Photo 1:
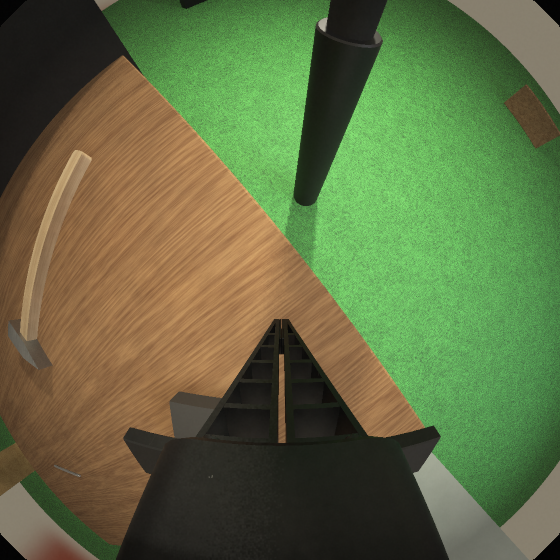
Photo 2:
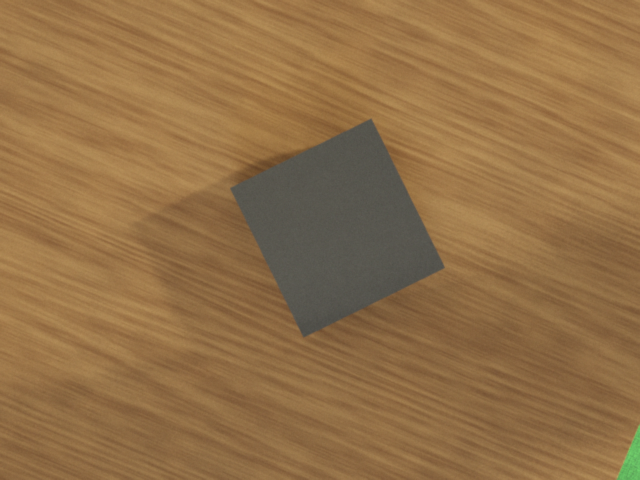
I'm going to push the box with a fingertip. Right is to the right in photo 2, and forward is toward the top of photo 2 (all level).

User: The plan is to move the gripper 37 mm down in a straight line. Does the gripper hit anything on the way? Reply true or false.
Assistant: true
